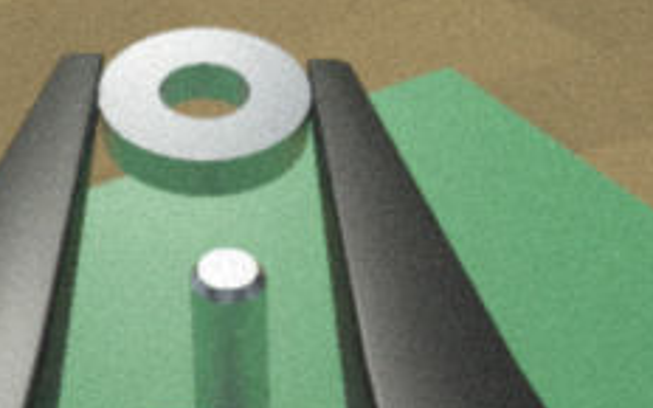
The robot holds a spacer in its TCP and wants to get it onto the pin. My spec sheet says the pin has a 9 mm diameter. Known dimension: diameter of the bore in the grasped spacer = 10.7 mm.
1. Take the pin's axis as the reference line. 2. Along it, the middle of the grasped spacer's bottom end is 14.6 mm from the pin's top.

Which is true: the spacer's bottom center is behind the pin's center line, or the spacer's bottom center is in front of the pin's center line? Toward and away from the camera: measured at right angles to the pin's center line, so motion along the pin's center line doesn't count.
Behind

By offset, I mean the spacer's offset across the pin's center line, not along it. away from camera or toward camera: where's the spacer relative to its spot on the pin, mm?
away from camera, 6.3 mm

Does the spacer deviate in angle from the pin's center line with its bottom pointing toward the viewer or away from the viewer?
Away

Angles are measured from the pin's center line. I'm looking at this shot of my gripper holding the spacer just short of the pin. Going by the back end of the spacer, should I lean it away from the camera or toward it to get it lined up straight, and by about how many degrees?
Away from the camera, 5°

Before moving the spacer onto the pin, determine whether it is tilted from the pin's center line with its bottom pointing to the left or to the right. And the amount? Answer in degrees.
Left, 1°
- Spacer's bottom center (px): (204, 127)
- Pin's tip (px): (227, 268)
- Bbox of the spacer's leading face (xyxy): [101, 65, 309, 199]
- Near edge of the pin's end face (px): (228, 287)
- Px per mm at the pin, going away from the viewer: 5.7
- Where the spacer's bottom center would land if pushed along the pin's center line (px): (209, 234)
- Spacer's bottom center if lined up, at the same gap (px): (223, 159)
